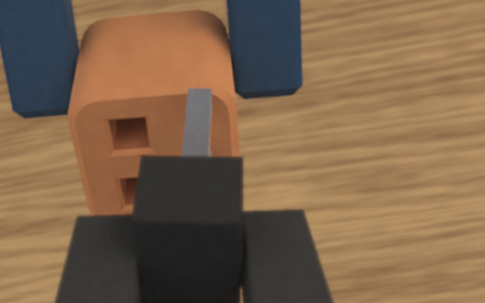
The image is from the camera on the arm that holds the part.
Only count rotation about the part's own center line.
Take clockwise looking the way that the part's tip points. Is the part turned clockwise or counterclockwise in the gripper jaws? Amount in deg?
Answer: 0°
